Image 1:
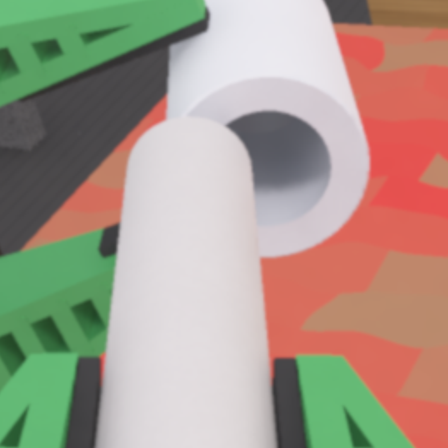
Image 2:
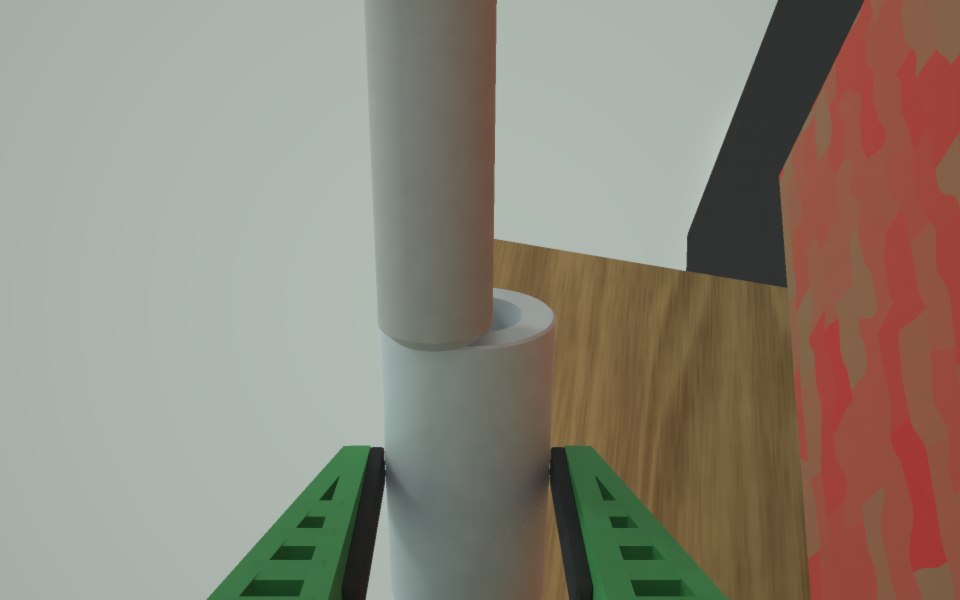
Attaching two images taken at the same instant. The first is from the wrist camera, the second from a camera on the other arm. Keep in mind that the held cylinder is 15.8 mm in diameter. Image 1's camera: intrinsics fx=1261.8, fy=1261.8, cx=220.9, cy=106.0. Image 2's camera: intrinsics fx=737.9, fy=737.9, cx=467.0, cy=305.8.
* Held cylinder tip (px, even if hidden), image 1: (189, 166)
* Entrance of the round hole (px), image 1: (267, 169)
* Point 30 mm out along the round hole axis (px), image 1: (281, 292)
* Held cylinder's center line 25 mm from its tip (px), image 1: (188, 265)
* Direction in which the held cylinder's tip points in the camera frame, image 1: [-0.02, -0.39, 0.92]
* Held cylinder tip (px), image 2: (435, 334)
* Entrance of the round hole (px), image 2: (467, 313)
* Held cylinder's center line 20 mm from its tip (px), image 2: (433, 191)
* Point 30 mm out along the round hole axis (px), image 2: (467, 107)
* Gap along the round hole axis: 0.2 mm
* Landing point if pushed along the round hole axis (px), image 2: (435, 335)
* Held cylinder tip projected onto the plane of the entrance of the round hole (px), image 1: (189, 166)
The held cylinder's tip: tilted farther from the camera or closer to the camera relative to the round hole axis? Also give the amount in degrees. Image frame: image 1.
0.0°
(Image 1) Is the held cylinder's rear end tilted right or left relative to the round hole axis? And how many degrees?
0.0°
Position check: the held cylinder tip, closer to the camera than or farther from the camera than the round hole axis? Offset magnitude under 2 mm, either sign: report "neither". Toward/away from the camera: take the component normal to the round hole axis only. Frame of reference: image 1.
neither
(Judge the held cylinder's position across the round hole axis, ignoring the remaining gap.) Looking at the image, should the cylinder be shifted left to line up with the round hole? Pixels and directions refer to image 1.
No
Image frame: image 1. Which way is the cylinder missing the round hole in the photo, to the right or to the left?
It's missing it to the left.
